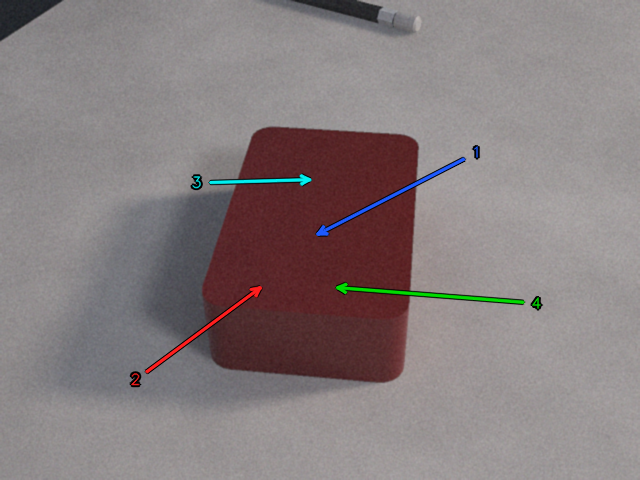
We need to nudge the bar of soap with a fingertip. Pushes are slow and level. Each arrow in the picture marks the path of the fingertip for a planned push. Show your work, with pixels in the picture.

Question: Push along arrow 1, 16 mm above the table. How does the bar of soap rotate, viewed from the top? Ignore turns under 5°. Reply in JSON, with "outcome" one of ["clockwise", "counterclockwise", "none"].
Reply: Center of mass: (321, 241)
Path: (463, 159) to (318, 233)
Looking along the push, its line passes 1 mm right of the center of mass.
The fingertip meets that side 45° from head-on, so it slides along it, and the force ends up right of the center of mass.
That turns it counterclockwise.
Answer: {"outcome": "counterclockwise"}
